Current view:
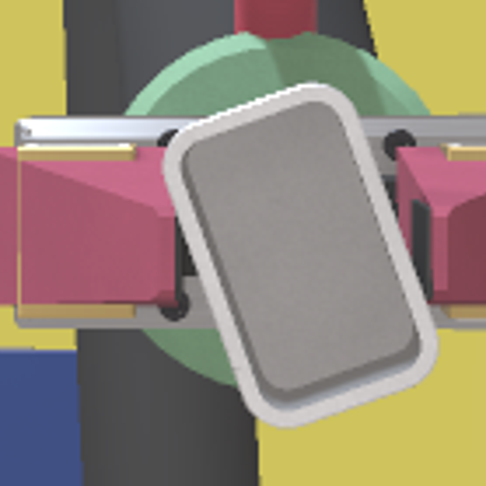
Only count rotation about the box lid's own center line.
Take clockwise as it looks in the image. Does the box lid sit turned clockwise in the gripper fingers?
No

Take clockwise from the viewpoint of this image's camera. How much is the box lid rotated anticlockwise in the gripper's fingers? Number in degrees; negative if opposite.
20

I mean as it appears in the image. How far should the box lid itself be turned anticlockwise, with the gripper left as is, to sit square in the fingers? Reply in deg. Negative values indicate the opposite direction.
-20
